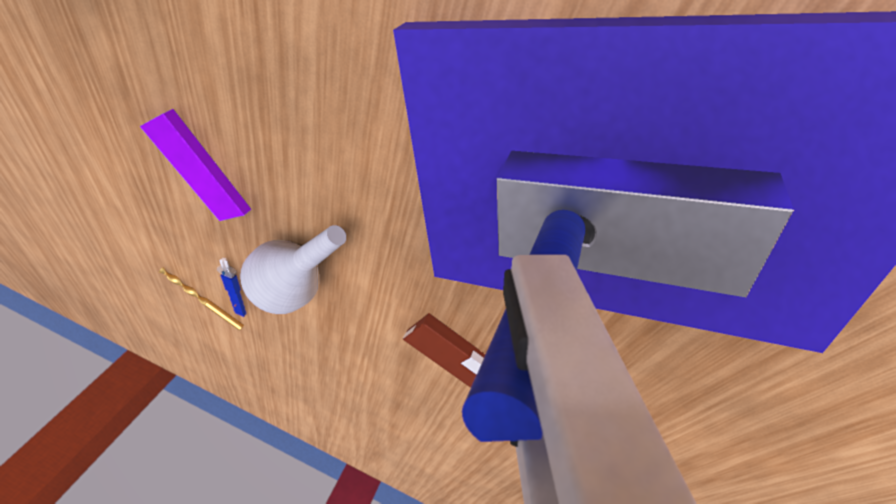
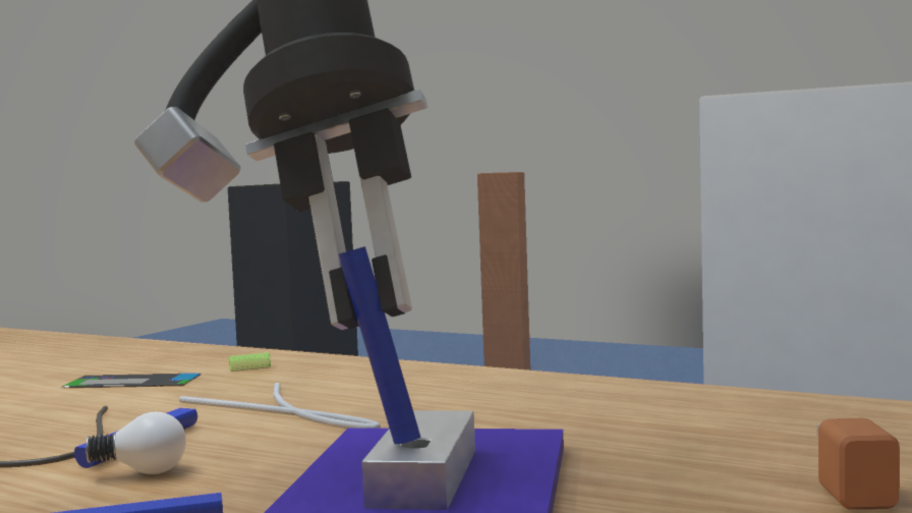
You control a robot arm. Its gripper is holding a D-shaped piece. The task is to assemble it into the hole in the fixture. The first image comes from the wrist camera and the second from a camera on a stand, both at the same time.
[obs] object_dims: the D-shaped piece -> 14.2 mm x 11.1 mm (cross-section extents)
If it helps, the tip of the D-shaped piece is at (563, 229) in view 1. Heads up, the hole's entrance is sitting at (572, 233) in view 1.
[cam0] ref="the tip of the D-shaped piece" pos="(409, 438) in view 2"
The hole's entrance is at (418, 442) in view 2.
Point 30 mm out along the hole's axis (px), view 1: (557, 293)
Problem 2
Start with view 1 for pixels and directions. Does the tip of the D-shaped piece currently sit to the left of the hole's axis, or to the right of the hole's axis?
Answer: Left
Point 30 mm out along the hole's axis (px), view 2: (415, 375)
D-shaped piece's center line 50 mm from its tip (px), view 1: (537, 309)
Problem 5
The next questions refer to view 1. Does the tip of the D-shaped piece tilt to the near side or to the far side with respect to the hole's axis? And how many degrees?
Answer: Far side, 14 degrees
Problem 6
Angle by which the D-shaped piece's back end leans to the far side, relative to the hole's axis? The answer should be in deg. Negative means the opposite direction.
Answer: -14
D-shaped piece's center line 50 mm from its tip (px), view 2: (377, 328)
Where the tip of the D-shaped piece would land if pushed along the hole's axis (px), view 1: (564, 224)
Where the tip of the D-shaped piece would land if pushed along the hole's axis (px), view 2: (409, 444)
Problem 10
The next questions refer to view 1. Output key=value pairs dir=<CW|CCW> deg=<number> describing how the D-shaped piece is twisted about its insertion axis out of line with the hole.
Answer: dir=CCW deg=27
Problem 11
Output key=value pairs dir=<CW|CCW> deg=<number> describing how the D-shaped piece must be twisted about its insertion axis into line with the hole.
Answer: dir=CW deg=27
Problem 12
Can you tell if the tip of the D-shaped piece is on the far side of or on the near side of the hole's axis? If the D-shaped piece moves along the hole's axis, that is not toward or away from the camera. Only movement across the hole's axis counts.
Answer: Near side
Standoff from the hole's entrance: 2.8 mm
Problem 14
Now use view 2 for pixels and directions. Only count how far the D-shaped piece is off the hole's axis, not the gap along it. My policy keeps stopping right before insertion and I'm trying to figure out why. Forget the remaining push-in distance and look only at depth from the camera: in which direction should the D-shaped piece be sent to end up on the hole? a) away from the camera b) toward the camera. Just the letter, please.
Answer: a
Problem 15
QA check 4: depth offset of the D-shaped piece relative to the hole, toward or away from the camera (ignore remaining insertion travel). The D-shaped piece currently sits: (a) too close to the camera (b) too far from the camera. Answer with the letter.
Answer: a
